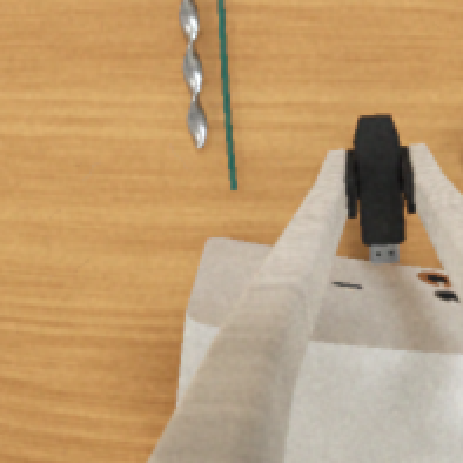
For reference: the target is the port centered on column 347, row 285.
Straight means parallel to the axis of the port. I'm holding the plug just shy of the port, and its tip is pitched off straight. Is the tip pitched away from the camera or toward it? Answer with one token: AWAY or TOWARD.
AWAY
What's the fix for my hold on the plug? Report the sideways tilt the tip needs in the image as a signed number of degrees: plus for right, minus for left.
-15°
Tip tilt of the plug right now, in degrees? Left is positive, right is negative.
-15°
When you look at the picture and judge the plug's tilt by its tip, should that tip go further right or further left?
The tip should go further left.
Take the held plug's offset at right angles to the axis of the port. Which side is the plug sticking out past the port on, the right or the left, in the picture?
right
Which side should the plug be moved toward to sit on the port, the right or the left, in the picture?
left
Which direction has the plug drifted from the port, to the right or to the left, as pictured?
It has drifted to the right.
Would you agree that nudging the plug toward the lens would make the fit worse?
No
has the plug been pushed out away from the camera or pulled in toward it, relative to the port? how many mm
pushed out away from the camera, 8.3 mm
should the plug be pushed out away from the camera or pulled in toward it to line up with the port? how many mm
pulled in toward the camera, 8.3 mm
